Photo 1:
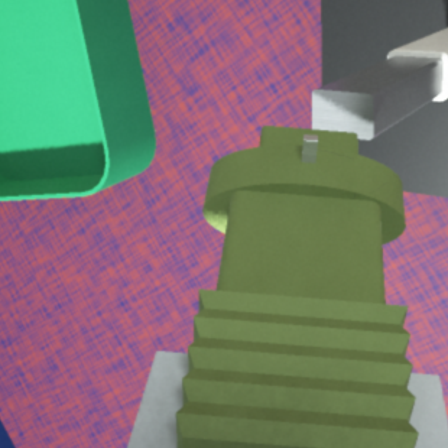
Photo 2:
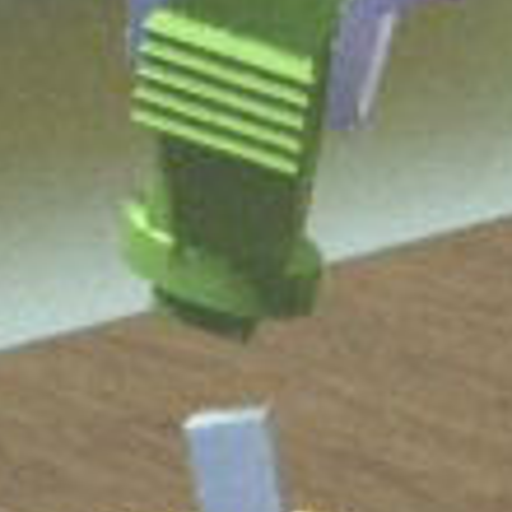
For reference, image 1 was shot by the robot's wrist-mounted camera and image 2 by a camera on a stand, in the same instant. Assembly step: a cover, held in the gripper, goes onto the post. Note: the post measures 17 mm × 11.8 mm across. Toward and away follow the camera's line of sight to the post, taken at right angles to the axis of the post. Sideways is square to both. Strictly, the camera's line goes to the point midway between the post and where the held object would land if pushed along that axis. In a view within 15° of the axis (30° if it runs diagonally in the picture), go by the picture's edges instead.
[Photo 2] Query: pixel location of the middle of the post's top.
(228, 415)

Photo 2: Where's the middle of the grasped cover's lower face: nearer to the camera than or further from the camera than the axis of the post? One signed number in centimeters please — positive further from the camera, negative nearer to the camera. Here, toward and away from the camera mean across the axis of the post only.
-0.45

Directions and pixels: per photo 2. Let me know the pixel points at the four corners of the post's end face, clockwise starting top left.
(193, 413), (273, 402), (262, 417), (181, 428)

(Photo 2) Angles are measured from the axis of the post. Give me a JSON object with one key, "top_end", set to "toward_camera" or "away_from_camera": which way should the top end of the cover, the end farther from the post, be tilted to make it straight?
{"top_end": "away_from_camera"}

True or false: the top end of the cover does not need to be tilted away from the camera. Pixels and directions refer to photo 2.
False

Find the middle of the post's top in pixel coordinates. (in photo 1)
(342, 114)

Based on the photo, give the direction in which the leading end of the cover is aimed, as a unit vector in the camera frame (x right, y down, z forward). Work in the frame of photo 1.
[0.05, -0.59, 0.81]

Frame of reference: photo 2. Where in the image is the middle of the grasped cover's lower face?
(212, 306)

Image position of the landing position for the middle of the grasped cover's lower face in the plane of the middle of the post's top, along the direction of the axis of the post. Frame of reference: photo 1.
(349, 131)

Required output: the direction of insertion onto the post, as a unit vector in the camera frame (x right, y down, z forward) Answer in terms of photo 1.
[0.47, -0.18, 0.87]

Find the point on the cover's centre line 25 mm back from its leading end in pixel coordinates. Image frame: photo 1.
(303, 238)

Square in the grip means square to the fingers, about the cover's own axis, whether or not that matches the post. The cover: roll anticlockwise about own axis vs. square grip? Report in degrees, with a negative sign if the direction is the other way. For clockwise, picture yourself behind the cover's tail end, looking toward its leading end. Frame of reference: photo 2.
0

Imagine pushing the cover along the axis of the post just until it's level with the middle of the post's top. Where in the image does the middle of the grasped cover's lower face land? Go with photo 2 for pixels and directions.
(233, 419)

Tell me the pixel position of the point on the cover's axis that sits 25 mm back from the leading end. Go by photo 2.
(227, 211)

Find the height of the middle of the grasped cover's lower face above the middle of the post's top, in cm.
2.41

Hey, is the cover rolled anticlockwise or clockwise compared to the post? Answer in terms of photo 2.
Clockwise

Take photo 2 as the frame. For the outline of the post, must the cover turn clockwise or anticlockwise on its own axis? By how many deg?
11 degrees anticlockwise

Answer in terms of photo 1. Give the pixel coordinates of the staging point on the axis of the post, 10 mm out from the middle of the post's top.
(325, 123)

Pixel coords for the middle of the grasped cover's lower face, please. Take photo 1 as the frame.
(307, 155)

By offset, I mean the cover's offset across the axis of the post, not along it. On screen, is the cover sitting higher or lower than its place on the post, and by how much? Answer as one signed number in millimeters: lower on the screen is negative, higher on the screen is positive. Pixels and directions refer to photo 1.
-4.6 mm

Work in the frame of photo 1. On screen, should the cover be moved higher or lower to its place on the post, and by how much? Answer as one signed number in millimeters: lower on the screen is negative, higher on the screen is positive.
+4.6 mm
